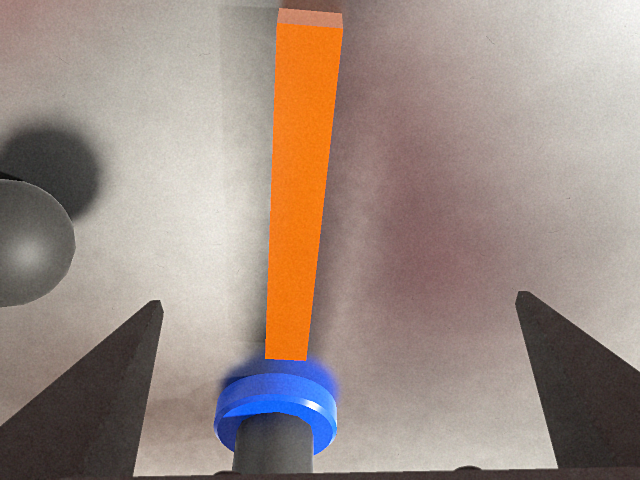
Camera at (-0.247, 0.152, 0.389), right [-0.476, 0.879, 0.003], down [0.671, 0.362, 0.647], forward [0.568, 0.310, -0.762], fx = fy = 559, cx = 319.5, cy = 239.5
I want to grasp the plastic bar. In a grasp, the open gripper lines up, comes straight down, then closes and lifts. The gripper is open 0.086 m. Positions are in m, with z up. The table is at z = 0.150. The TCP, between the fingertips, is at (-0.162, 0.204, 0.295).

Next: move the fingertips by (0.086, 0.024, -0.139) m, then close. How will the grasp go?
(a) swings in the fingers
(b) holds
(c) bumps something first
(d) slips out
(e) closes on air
b

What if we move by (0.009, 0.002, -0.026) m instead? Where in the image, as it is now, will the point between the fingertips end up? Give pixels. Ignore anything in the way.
(325, 257)

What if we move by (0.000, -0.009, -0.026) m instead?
(306, 221)
